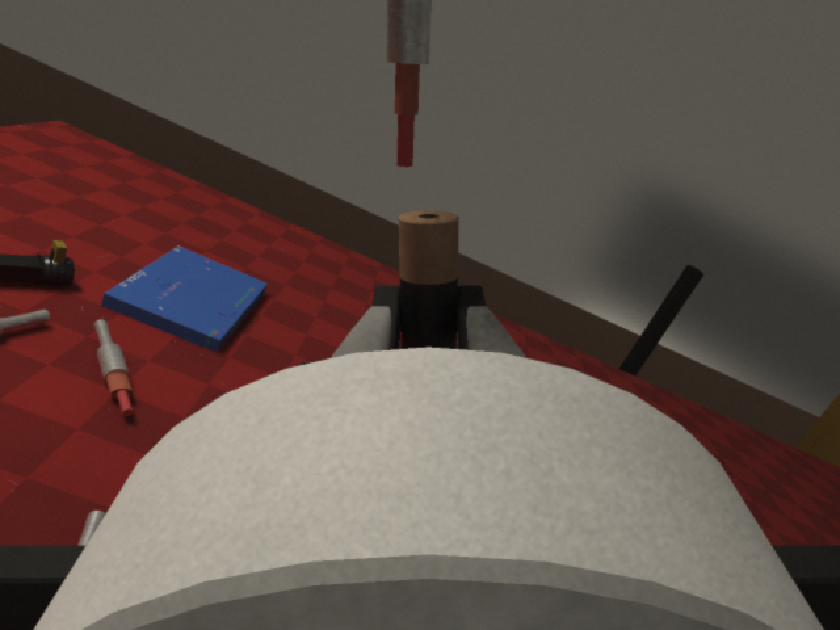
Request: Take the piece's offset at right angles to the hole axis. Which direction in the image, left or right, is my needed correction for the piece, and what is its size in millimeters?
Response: Right, 6.2 mm

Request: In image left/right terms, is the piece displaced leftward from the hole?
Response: Yes

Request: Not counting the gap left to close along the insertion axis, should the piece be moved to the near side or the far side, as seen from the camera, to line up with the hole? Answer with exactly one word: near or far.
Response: near

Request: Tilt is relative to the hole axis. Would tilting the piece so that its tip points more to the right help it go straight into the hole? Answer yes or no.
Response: yes

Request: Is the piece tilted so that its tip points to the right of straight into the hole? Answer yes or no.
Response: no

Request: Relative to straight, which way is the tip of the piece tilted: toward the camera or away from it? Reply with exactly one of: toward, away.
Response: away
